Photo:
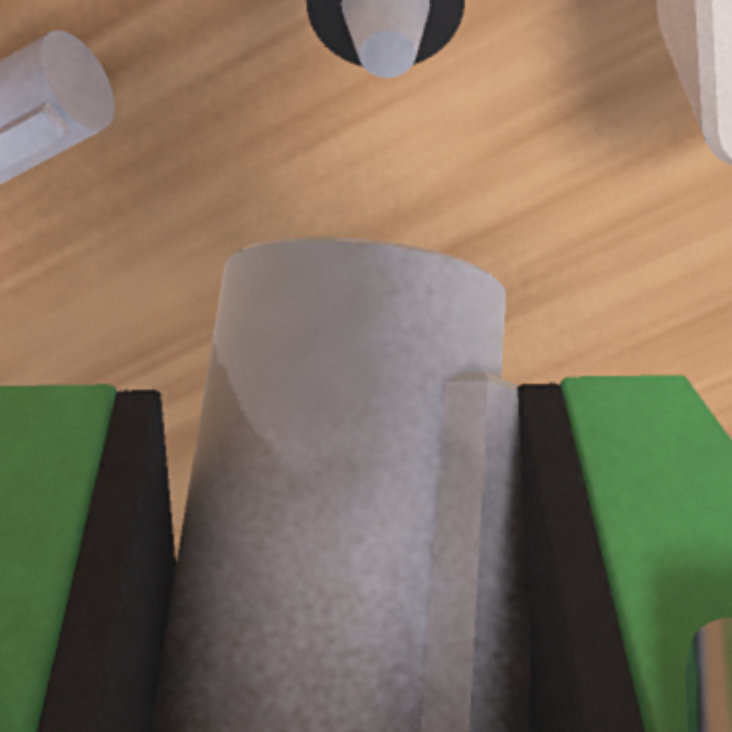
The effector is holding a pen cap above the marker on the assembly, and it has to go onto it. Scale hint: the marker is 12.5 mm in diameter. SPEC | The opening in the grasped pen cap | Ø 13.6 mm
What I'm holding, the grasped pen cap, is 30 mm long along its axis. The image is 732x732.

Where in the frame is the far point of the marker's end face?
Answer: (387, 77)

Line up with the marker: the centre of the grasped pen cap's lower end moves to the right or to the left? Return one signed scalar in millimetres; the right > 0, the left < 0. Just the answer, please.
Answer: 1.6

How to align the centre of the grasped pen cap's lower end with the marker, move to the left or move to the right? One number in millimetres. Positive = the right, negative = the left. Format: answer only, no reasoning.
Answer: 1.6

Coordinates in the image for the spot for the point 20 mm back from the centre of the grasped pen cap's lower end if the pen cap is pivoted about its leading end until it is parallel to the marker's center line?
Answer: (367, 615)

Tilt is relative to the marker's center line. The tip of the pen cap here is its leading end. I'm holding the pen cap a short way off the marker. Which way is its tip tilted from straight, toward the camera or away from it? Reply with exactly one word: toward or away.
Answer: toward

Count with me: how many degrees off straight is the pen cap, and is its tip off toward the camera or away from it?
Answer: 31 degrees, toward the camera.

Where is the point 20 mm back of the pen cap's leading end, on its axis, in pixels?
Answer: (323, 680)

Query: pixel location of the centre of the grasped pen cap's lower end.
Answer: (365, 278)

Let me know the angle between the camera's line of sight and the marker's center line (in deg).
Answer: 34°

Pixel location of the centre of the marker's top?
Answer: (387, 54)

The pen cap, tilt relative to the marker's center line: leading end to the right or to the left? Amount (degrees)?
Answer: Right, 7°

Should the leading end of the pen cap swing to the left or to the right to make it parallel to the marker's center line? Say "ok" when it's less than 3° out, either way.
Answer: Left

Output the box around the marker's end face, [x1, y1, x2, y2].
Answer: [359, 30, 415, 77]

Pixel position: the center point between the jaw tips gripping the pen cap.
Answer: (340, 482)

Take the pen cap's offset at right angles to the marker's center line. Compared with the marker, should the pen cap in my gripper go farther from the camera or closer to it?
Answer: It should go closer to the camera.

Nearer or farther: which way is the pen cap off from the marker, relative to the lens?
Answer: Farther

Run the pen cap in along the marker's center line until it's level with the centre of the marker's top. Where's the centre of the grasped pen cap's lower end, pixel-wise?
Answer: (364, 115)
